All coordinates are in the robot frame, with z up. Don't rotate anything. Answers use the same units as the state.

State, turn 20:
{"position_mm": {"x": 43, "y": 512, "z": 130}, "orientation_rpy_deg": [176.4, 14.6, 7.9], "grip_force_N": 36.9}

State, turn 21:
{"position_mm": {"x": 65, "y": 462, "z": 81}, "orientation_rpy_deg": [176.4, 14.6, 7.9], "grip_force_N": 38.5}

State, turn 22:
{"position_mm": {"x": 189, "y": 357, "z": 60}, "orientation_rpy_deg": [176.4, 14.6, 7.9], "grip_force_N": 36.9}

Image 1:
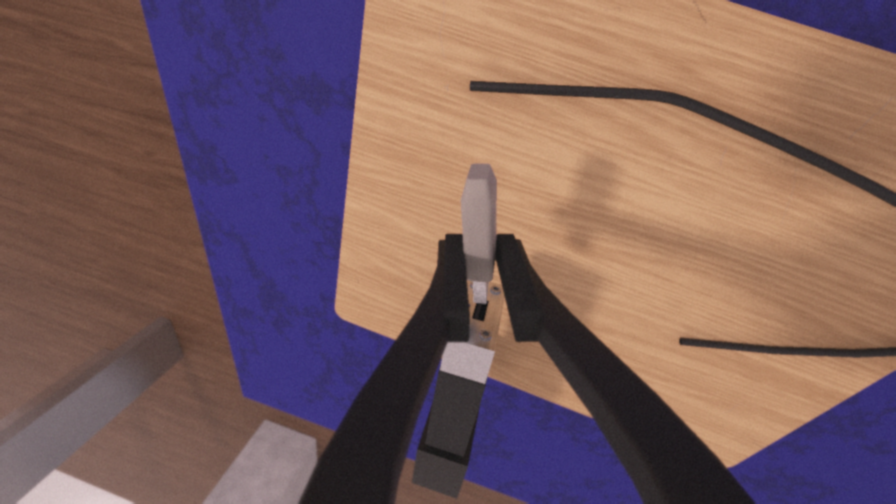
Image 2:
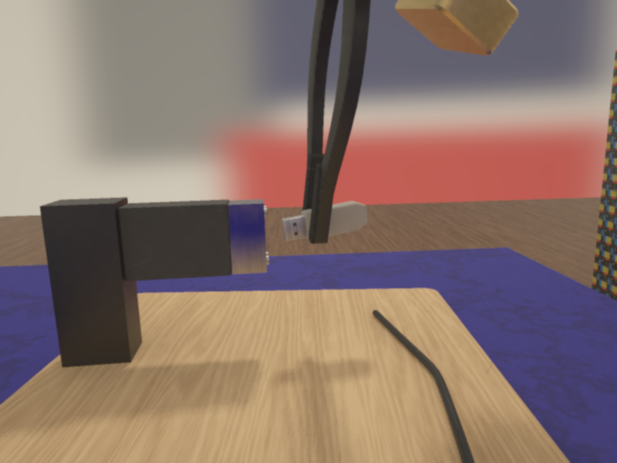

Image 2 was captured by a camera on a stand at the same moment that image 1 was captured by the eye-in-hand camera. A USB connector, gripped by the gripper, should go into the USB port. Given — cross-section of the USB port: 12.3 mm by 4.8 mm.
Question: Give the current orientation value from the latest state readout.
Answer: [176.4, 14.6, 7.9]

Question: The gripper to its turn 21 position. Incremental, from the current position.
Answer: {"x": -124, "y": 105, "z": 21}

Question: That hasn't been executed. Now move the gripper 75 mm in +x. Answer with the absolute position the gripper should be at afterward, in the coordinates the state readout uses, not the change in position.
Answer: {"x": 264, "y": 357, "z": 60}
